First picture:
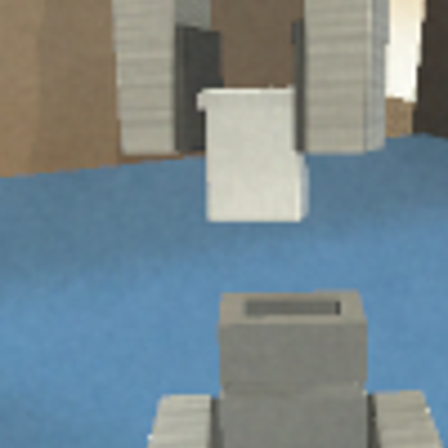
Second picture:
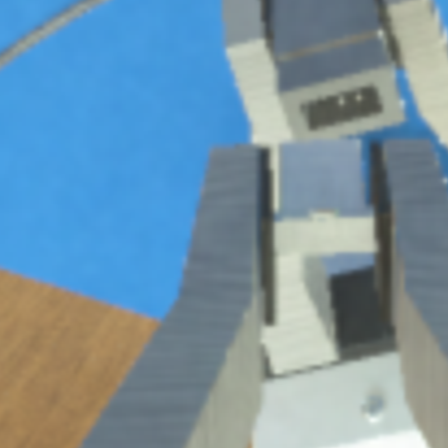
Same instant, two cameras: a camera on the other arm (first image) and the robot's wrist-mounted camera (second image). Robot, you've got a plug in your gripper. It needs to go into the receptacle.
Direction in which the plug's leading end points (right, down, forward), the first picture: [0.04, 1.00, 0.03]
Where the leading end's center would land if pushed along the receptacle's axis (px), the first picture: (260, 301)
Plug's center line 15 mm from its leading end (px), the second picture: (323, 227)
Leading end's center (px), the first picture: (258, 218)

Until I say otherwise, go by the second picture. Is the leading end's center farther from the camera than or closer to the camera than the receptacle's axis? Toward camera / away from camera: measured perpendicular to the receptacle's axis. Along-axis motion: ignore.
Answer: Closer

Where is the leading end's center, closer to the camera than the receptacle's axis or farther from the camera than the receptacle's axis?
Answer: Closer
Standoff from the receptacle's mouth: 11.1 mm

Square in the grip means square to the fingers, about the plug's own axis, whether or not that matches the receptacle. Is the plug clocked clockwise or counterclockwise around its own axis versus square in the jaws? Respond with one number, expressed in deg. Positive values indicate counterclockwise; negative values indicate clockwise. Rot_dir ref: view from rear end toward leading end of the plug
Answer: +1.7
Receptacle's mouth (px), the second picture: (341, 108)

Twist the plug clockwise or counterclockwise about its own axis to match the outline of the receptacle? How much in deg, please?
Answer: Counterclockwise, 12.4°

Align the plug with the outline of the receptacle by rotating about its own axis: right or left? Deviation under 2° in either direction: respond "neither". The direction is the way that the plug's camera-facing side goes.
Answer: Left
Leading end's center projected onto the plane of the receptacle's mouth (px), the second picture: (314, 103)
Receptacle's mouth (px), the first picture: (291, 307)
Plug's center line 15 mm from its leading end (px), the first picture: (253, 102)
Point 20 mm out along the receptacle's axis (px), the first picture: (288, 154)
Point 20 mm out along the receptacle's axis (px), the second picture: (355, 203)
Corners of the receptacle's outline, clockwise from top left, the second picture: (298, 103), (375, 84), (384, 112), (309, 131)

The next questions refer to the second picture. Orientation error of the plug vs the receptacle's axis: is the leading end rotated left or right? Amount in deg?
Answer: Right, 1.9°
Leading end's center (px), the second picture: (319, 153)
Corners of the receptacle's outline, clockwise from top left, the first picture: (242, 300), (338, 298), (341, 314), (241, 316)

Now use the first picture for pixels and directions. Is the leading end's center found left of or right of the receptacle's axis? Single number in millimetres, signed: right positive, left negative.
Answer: -3.9

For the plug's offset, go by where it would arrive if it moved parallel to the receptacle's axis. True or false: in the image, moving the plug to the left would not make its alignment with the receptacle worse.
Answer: False
